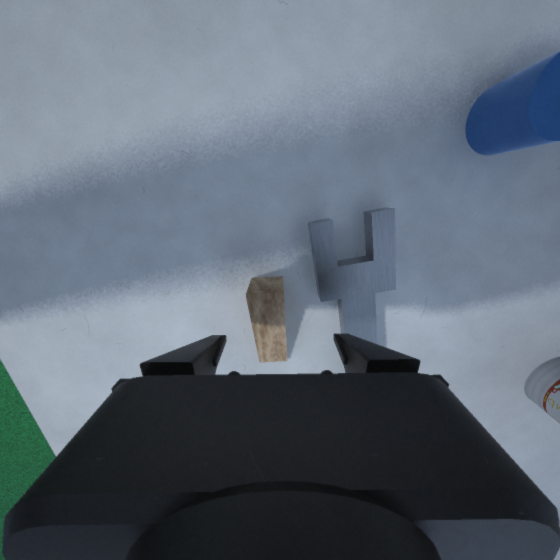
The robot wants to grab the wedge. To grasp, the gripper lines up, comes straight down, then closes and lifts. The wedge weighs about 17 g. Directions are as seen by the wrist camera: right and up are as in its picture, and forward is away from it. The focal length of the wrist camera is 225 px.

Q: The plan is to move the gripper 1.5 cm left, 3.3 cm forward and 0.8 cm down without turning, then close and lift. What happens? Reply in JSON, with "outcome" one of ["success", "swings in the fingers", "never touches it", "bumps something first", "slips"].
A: {"outcome": "success"}

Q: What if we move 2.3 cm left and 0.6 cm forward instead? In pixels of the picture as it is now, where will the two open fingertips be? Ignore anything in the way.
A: (192, 335) and (294, 333)

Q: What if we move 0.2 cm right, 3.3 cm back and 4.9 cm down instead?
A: (213, 467) and (354, 465)

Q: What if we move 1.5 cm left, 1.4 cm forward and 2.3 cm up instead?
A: (208, 297) and (305, 296)

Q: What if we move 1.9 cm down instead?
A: (226, 370) and (333, 369)
